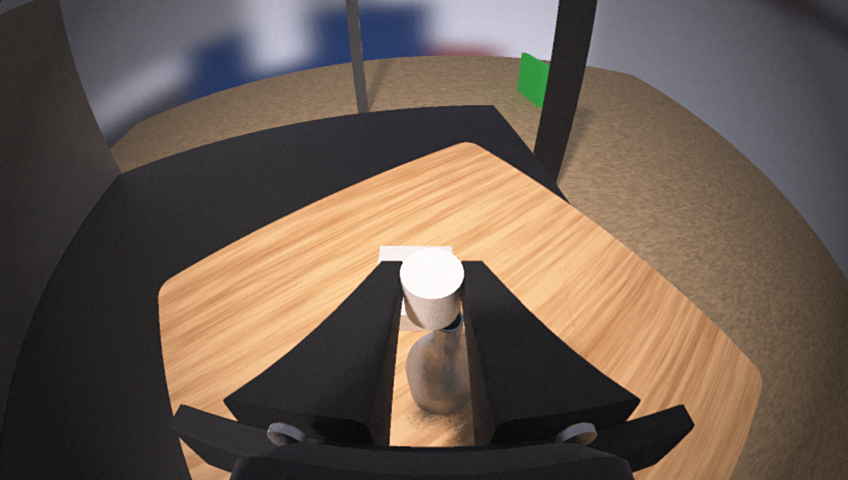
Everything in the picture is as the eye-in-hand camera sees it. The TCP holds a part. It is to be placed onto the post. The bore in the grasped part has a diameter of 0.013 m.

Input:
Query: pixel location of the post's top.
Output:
[448, 318]

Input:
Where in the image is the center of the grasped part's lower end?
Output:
[431, 306]

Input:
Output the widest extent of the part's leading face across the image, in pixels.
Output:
54 px

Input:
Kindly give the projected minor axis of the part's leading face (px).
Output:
46 px

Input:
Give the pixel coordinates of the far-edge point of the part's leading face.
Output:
[433, 284]

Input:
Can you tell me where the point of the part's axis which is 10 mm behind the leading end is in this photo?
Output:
[431, 288]

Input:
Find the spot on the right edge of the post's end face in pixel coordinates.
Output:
[464, 319]

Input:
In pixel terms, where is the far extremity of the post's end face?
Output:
[448, 305]

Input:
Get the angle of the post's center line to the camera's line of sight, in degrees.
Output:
29°

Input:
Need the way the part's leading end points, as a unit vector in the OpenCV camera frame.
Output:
[0.00, 0.68, 0.73]

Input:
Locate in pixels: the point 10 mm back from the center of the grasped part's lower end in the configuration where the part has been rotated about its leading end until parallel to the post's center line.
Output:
[431, 288]

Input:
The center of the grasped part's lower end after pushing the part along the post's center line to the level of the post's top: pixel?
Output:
[431, 329]

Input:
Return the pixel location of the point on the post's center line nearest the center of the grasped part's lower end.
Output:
[450, 294]

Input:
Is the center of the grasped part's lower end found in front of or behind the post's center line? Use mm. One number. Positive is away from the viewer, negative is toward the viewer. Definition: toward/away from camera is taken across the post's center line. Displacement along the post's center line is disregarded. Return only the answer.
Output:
-5

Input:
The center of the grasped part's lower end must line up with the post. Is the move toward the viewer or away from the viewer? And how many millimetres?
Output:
Away, 5 mm

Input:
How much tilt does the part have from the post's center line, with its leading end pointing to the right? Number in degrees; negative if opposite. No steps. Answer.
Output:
0
